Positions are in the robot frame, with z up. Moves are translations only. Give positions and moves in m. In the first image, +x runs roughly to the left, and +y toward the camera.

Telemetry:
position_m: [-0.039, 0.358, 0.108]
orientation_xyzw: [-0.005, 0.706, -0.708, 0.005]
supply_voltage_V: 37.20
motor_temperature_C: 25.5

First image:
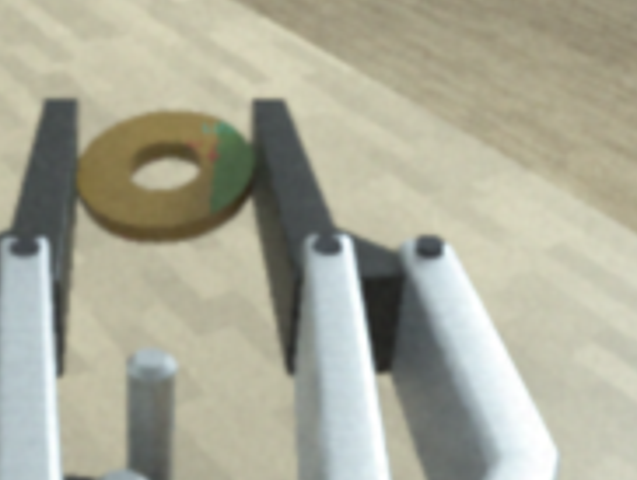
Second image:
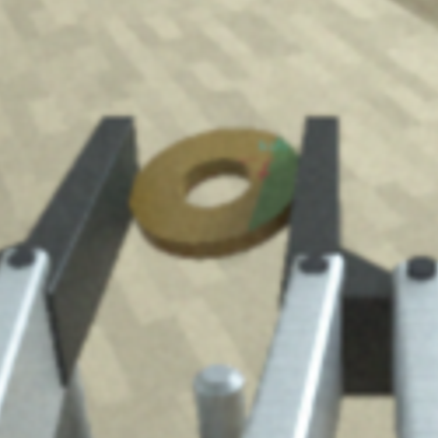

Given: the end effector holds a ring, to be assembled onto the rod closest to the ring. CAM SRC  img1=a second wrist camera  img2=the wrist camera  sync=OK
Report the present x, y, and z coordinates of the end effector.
[-0.039, 0.358, 0.108]
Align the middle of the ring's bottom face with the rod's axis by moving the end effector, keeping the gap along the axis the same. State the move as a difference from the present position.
[0.003, 0.005, 0.000]
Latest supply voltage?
37.20 V
